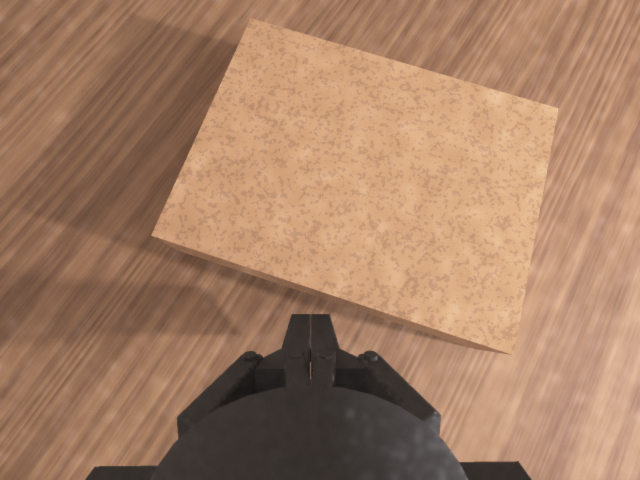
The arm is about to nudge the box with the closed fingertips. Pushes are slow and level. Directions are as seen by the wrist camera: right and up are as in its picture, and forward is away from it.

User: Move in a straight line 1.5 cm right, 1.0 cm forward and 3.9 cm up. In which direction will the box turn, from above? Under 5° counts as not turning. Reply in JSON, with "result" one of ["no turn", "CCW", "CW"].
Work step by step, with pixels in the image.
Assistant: The push goes from (310, 335) to (342, 249).
In the image, it goes mostly up.
The center of mass is at (362, 182). Projected to the push's height, it's at (364, 176).
The push's line passes through the center of mass.
Pushing up, through the center of mass, slides it with almost no turn.
Answer: {"result": "no turn"}
